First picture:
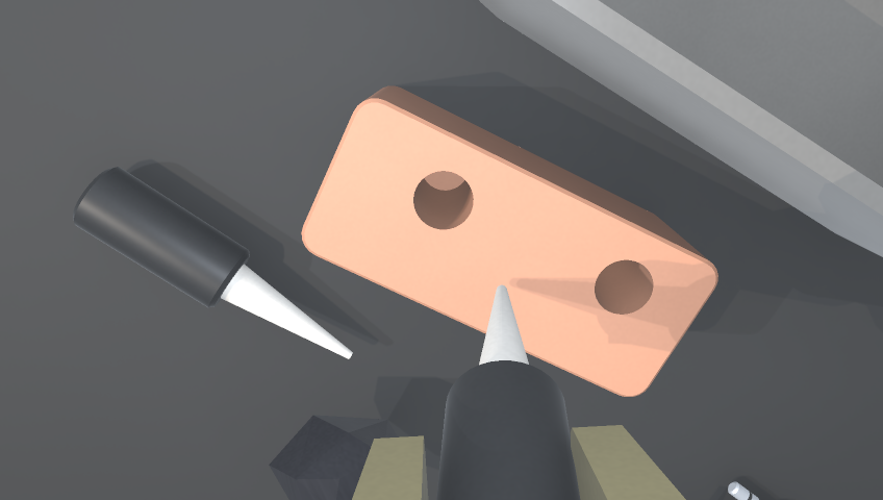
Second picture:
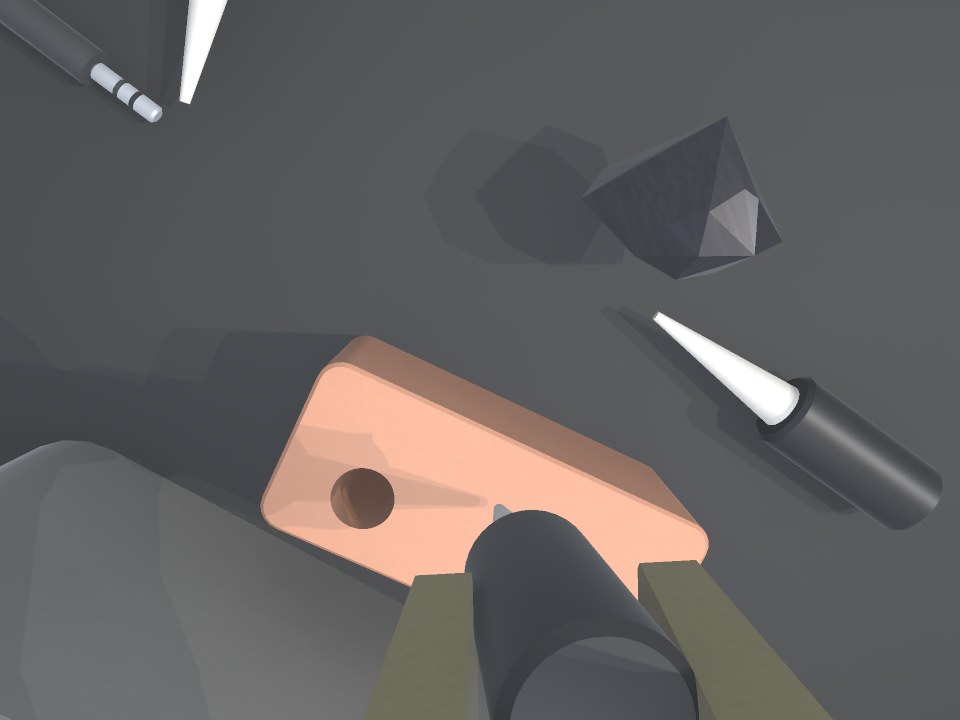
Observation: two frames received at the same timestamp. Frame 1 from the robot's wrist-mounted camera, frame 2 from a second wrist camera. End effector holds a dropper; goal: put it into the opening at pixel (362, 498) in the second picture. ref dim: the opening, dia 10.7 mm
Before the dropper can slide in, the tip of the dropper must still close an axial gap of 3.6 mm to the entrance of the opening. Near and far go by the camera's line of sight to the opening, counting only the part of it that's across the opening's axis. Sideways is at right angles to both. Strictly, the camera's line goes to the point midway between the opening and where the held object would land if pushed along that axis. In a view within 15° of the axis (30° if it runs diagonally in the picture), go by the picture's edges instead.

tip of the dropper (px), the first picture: (501, 289)
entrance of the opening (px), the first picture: (623, 287)
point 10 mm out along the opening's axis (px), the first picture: (638, 308)
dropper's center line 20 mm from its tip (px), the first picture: (503, 353)
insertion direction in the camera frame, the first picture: [0.03, -0.30, 0.95]
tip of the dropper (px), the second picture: (499, 509)
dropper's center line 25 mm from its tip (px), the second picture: (520, 554)
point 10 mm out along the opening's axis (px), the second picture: (354, 521)
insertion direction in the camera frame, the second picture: [-0.03, -0.16, 0.99]
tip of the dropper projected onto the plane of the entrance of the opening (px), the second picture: (497, 501)
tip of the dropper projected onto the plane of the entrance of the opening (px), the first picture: (500, 282)

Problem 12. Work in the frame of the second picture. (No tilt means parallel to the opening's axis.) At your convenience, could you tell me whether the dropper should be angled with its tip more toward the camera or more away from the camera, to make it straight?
Toward

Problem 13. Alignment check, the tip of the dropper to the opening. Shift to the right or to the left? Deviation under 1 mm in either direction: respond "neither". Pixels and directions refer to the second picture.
left

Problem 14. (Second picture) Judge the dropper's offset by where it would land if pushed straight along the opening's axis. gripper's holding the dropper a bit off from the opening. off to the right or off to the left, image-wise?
to the right

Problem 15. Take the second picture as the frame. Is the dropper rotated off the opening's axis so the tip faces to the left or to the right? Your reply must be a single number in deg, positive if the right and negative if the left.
-2

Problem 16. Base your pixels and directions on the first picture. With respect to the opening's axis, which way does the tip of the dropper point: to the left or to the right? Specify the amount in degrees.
right, 6 deg

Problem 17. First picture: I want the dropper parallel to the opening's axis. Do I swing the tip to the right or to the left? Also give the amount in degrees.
left, 6 deg

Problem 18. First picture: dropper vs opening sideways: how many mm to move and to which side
20 mm, right

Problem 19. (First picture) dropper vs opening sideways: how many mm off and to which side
20 mm, left
